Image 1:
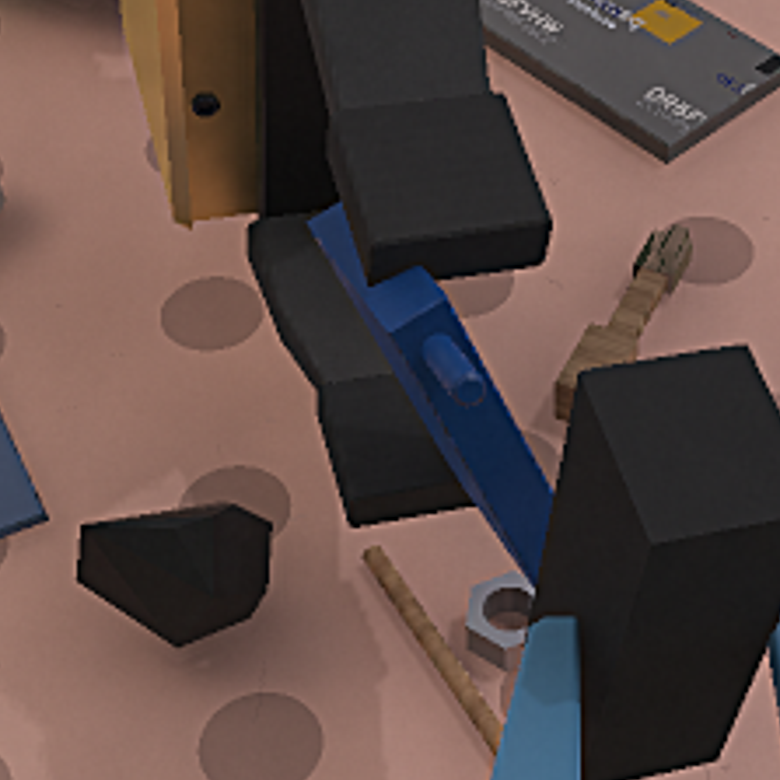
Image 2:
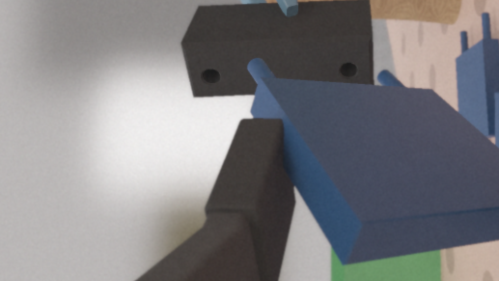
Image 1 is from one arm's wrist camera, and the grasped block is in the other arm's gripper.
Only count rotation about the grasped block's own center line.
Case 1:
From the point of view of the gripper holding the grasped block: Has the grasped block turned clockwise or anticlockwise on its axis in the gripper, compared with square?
Clockwise

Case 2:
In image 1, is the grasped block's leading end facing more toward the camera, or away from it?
Toward

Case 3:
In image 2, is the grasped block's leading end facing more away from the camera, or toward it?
Away

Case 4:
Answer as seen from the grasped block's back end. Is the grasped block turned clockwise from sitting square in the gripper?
Yes
